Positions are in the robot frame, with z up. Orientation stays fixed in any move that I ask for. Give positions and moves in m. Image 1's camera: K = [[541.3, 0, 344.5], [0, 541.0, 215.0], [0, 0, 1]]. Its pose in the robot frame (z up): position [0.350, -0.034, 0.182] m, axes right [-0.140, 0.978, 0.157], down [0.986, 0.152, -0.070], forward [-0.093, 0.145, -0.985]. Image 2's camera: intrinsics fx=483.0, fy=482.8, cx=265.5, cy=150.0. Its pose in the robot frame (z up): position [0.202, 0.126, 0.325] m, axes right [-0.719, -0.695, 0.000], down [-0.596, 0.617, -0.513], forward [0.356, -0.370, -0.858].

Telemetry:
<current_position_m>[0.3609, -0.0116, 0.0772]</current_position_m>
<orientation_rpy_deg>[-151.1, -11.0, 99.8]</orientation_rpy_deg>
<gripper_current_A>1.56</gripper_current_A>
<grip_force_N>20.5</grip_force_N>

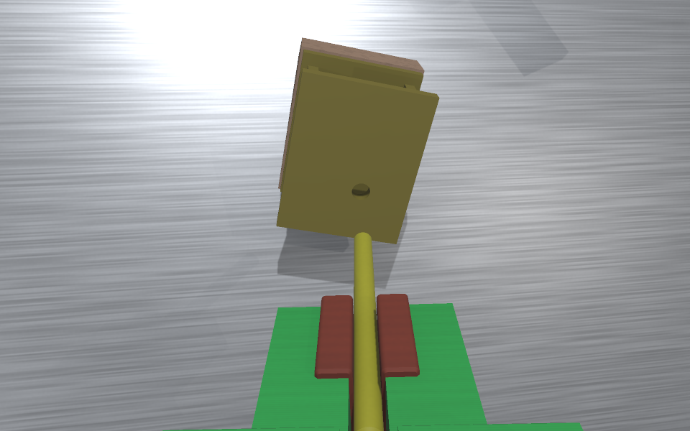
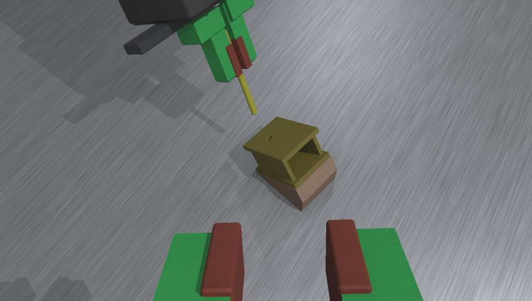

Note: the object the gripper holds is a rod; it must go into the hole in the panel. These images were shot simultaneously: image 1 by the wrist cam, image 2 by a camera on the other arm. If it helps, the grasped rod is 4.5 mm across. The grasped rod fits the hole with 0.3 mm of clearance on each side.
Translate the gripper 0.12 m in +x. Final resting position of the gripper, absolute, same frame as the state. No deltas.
[0.4809, -0.0116, 0.0772]
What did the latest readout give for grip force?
20.5 N
